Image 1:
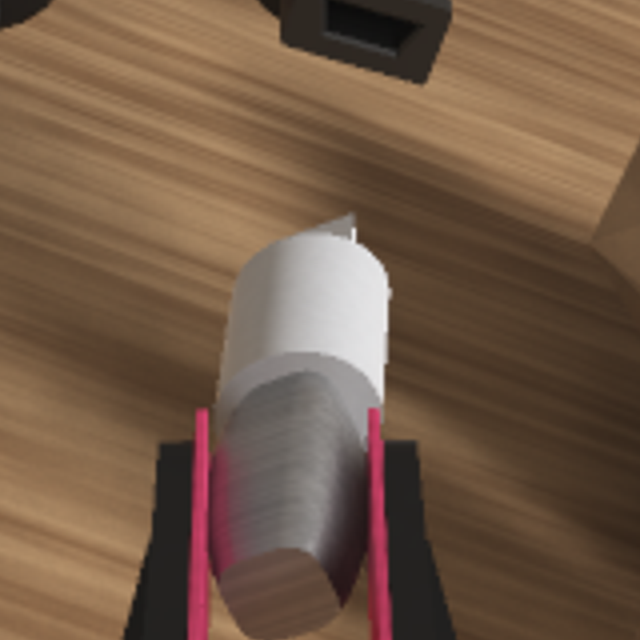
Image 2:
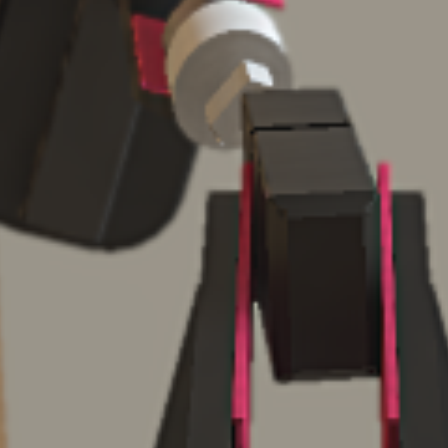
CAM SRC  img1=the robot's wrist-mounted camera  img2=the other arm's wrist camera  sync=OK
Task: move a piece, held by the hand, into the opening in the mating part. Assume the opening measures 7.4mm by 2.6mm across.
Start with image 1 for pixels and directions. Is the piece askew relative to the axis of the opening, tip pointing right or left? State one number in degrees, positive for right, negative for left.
+3.7
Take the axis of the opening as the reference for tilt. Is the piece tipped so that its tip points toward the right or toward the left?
Its tip points toward the right.
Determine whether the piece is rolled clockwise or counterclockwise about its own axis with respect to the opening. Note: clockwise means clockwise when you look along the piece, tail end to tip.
counterclockwise
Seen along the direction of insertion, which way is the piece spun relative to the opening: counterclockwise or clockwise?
It's spun counterclockwise.
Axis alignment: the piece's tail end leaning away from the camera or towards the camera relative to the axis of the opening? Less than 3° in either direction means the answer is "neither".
neither
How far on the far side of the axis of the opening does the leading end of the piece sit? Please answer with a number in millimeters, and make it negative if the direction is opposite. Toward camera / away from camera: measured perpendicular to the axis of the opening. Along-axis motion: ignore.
+0.4
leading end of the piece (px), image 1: [316, 239]
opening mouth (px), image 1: [366, 28]
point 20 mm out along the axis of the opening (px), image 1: [374, 158]
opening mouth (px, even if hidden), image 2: [293, 173]
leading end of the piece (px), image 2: [238, 109]
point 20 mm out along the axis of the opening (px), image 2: [270, 94]
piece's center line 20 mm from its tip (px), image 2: [224, 61]
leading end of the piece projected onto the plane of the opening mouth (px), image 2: [267, 229]
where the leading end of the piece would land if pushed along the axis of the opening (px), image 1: [310, 35]
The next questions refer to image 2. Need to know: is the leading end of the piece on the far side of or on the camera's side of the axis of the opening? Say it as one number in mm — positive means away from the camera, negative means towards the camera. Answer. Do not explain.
+3.3
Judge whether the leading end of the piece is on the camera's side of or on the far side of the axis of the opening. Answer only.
far side
